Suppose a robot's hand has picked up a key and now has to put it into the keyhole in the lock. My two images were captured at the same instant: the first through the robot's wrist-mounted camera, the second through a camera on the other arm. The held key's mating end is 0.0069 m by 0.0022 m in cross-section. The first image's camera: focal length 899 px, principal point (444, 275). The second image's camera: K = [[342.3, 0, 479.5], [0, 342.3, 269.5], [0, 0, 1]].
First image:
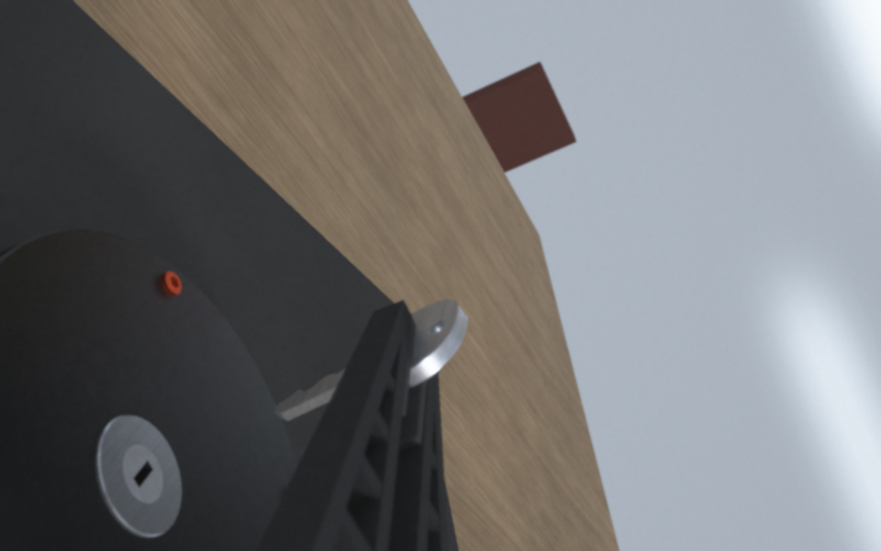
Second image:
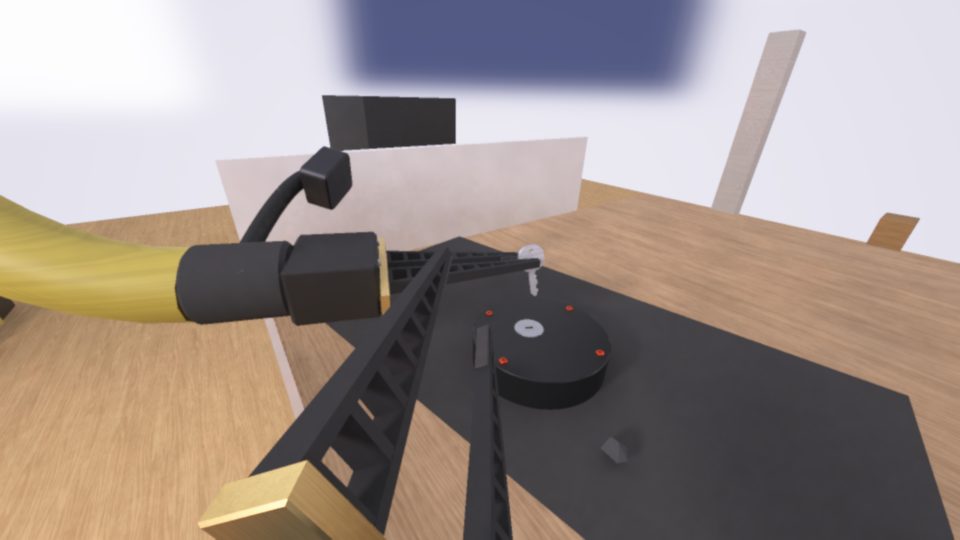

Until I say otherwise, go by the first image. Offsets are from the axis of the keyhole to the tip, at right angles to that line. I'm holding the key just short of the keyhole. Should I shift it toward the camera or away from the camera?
I should shift it toward the camera.
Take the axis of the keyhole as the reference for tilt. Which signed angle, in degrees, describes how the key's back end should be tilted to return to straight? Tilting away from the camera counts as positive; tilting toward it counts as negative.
+11°
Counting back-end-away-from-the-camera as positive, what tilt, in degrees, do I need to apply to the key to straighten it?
11 degrees
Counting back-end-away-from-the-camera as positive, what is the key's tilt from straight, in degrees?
-11 degrees
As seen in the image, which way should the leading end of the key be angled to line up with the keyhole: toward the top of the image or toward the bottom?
top
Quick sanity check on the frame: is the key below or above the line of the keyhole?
Above
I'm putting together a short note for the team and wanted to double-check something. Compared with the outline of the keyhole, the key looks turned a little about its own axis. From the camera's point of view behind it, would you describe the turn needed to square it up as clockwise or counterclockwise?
Clockwise
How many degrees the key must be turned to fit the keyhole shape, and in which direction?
8° clockwise
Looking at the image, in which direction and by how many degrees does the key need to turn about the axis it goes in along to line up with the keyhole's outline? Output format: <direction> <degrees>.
clockwise 8
